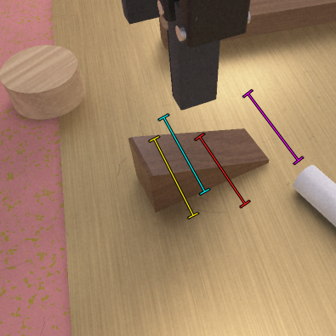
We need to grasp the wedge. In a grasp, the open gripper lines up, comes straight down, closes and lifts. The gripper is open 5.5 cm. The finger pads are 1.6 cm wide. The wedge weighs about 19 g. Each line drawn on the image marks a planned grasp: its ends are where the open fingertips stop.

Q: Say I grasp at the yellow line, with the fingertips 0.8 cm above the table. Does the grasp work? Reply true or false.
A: true
